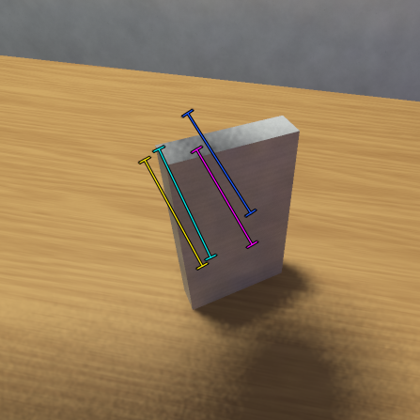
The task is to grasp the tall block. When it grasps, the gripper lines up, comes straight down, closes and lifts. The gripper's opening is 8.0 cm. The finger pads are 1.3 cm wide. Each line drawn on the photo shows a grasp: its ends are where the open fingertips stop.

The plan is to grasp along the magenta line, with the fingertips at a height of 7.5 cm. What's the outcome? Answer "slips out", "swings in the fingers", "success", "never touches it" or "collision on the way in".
success
